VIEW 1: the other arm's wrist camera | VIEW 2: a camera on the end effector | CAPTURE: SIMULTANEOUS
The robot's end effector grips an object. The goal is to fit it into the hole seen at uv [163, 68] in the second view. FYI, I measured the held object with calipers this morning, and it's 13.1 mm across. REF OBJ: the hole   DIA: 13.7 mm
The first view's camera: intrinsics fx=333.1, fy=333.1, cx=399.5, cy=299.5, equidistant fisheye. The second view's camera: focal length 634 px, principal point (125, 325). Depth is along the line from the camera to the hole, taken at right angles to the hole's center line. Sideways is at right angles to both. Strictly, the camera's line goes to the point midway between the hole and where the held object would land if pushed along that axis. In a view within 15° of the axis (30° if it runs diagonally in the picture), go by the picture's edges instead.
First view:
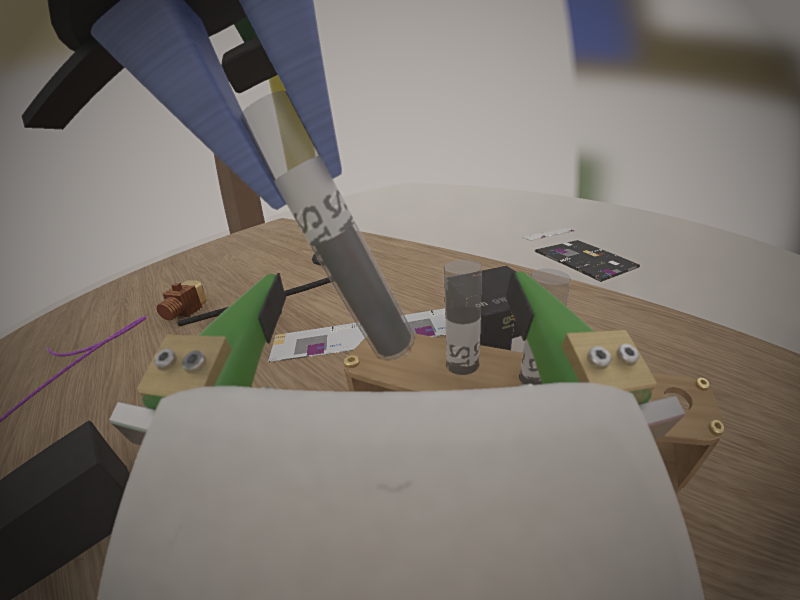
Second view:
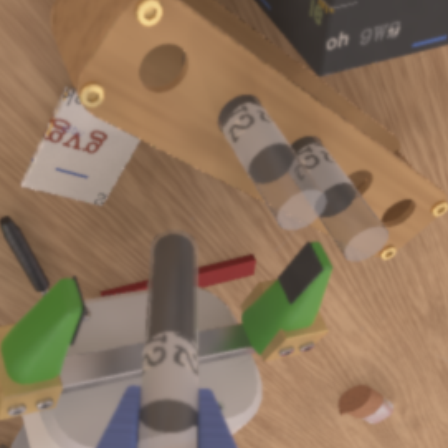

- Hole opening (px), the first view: (396, 350)
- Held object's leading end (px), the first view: (396, 346)
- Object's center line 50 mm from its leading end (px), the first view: (311, 193)
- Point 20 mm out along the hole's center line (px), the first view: (391, 310)
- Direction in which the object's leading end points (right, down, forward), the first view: [0.42, 0.81, 0.40]
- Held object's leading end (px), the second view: (174, 245)
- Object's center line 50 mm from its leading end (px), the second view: (169, 389)
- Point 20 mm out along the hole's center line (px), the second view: (188, 111)
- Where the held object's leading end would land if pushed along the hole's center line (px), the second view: (146, 183)
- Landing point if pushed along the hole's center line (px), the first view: (404, 411)

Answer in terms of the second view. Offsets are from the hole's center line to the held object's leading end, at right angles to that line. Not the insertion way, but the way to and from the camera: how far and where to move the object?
32.4 mm closer to the camera

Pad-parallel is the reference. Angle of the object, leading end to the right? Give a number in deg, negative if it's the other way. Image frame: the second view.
0

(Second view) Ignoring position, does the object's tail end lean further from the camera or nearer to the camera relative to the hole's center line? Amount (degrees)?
Nearer, 12°

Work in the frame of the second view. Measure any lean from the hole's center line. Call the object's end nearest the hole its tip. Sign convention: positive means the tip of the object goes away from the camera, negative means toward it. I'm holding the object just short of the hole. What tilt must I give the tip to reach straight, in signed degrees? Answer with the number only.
-12

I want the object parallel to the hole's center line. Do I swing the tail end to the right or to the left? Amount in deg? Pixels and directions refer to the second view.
Right, 16°

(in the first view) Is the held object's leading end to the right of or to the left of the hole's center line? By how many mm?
Right, 0.2 mm

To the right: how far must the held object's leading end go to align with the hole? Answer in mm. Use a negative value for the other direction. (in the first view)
-0.2
